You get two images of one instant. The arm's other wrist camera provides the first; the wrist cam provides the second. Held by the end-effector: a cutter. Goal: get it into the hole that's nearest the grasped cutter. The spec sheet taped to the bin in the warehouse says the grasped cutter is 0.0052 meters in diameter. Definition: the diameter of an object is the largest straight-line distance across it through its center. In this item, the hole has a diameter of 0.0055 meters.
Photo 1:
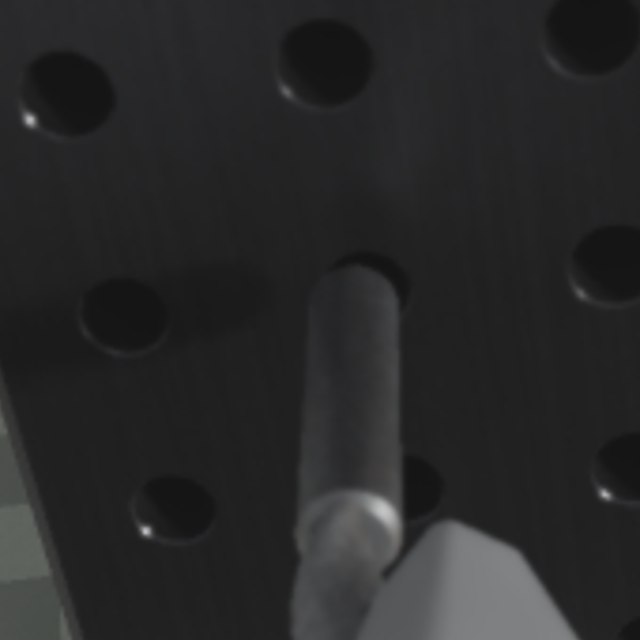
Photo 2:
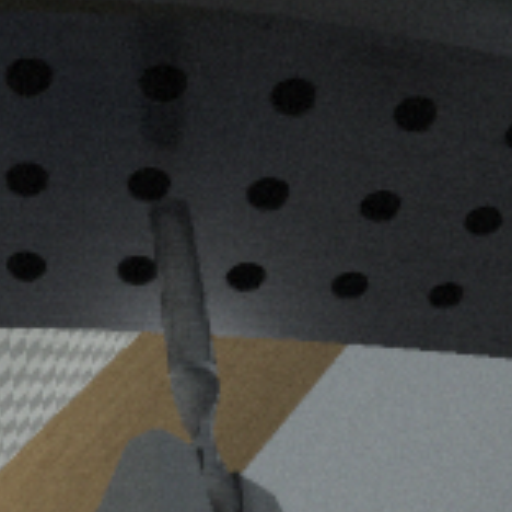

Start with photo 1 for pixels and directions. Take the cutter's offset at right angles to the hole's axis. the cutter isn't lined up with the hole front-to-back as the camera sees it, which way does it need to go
back, away from the camera
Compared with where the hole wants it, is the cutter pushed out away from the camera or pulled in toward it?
Pulled in
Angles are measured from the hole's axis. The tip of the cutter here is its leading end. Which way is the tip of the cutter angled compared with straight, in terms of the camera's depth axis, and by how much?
Away from the camera, 5°
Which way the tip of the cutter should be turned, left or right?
It should be turned to the right.
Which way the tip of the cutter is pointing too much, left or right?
It points too much to the left.
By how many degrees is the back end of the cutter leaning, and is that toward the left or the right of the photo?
3°, toward the right.
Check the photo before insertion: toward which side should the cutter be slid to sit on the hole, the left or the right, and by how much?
The right, 0.7 mm
